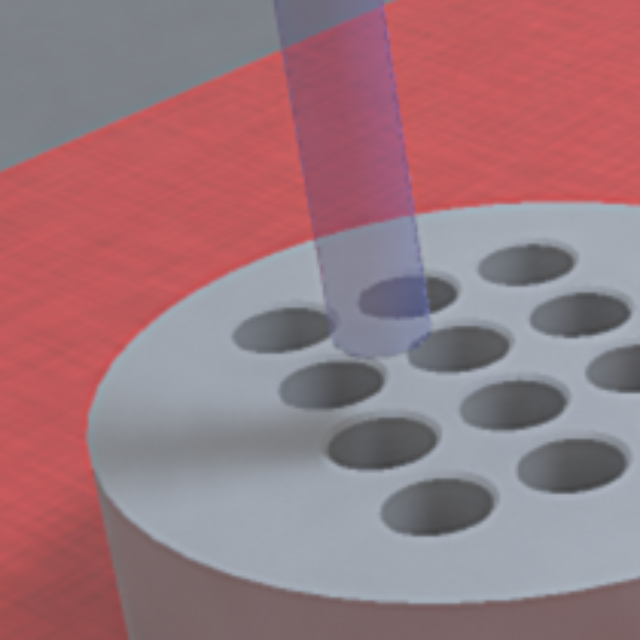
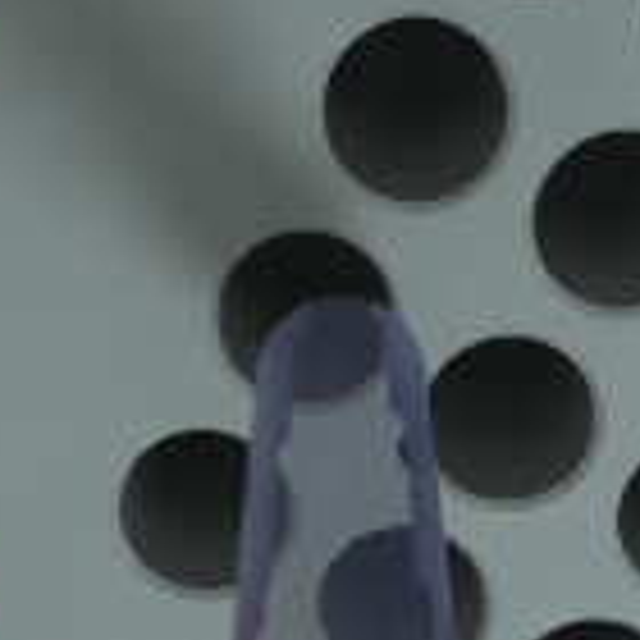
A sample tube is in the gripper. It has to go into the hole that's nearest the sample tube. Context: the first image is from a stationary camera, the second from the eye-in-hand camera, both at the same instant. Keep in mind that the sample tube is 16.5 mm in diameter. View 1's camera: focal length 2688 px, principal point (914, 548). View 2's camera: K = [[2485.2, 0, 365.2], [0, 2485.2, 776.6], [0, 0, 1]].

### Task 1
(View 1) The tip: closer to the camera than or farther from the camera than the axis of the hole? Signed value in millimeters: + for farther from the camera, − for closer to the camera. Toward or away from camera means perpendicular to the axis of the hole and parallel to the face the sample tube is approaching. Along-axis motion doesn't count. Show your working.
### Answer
View 1: tip at (382, 337), hole at (381, 439)
View 2: tip at (341, 377), hole at (305, 321)
Let g be the gap along the axis, d the offset away from view 1's camera, and s the offset to the right in view 1
s ≈ 2.5 mm
In view 1 it looks 16.7 mm out along the axis: 0.87 g + 0.49 d = 16.7
In view 2 it looks 5.2 mm out along the axis: 0.3 g - 0.7 d + 0.65 s = 5.2
Solving: g = 17.8 mm, d = 2.5 mm
So: 2.5
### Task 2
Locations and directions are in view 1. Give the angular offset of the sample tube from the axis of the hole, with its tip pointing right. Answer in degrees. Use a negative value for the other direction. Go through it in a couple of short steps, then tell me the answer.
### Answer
Tip at (382, 337)
50 mm back along its center line: (336, 54)
If it were straight, that would be at (342, 55)
The difference has a component of 5.4 px left
At about 6.51 px/mm, that's 5.4 / 6.51 = 0.8 mm
Its rear end leans asin(0.8 / 50) = 1° that way, so its tip points right
So: 1
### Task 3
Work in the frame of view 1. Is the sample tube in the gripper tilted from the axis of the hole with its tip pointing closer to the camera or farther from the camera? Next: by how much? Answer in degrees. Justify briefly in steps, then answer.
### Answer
If it were straight, the sample tube would be seen about 62° from end-on
It's seen about 63° from end-on
Its rear end leans 63 - 62 = 1° farther from the camera, so its tip points closer to the camera
So: 1 degree closer
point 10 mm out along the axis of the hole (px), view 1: (374, 387)
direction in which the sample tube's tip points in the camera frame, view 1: [0.04, 0.84, 0.53]
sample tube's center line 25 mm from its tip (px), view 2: (342, 463)
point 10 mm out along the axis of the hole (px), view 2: (304, 352)
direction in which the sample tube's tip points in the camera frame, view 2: [-0.01, -0.45, 0.89]
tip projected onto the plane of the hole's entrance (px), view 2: (340, 321)
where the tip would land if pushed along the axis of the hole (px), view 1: (395, 430)
